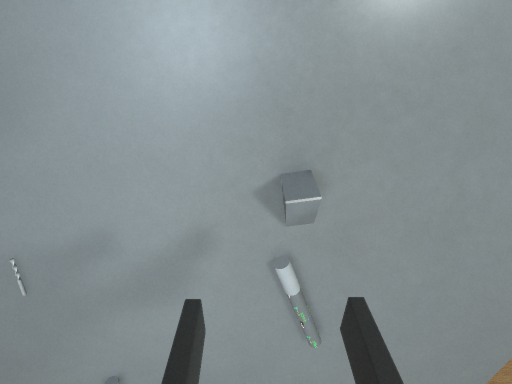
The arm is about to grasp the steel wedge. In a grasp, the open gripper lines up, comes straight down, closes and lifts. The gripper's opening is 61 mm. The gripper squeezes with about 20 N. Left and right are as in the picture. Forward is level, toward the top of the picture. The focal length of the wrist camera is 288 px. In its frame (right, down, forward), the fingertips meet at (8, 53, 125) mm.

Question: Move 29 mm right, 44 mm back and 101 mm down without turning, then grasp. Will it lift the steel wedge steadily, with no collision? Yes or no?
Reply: No

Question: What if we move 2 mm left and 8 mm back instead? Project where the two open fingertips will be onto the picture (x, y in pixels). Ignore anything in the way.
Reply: (200, 327) and (336, 325)

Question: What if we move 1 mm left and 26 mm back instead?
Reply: (206, 349) and (332, 346)

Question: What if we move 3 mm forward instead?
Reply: (203, 312) and (344, 310)

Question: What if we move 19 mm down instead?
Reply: (208, 281) and (332, 279)
